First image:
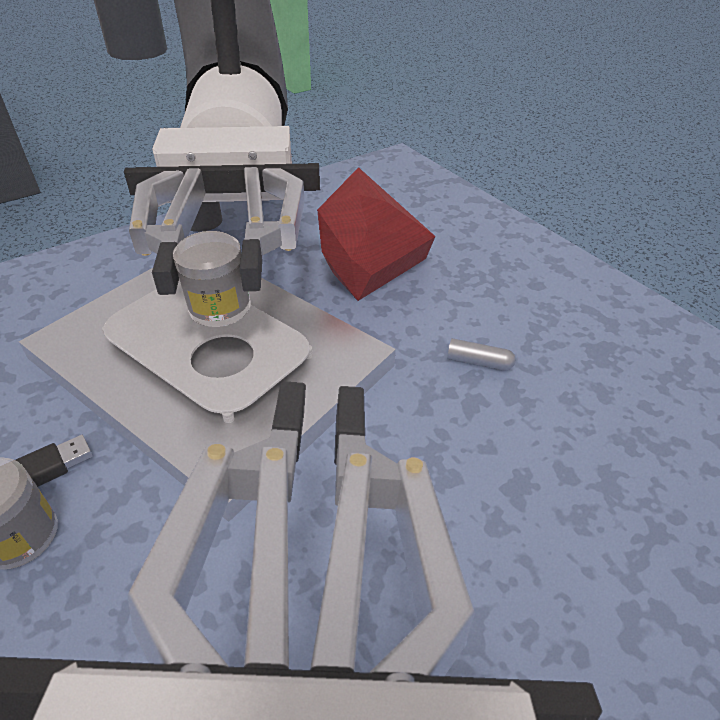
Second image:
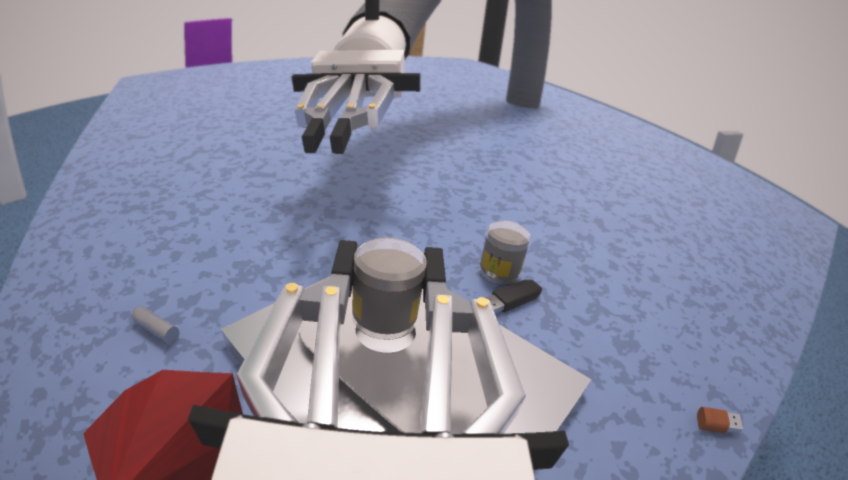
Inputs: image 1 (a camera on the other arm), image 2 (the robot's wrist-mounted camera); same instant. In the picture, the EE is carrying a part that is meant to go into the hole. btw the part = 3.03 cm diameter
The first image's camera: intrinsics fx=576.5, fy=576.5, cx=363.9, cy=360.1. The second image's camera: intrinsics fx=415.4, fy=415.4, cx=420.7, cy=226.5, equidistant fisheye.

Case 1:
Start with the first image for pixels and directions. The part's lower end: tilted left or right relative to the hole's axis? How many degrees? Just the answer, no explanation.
Right, 1°

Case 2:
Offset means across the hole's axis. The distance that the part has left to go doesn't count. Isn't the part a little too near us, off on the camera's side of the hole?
No

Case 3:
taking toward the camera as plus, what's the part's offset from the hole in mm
-12 mm
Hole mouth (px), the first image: (222, 355)
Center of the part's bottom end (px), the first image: (220, 309)
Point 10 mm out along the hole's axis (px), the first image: (219, 340)
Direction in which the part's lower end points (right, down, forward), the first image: [0.01, 0.71, 0.70]
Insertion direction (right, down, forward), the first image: [-0.02, 0.71, 0.70]
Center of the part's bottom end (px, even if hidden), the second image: (384, 319)
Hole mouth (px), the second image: (385, 329)
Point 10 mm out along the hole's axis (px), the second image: (386, 316)
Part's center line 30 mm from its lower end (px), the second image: (389, 268)
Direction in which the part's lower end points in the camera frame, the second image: [-0.13, 0.85, 0.50]
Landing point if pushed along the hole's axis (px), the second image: (382, 347)
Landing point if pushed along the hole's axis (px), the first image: (226, 338)
